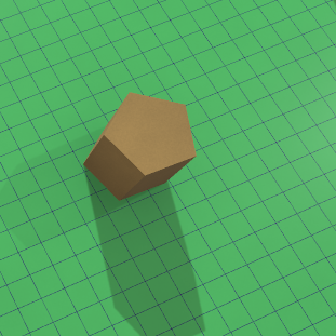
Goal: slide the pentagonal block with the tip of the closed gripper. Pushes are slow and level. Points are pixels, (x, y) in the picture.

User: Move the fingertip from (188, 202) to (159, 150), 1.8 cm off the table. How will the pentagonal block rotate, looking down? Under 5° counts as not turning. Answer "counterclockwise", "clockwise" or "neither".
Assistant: counterclockwise
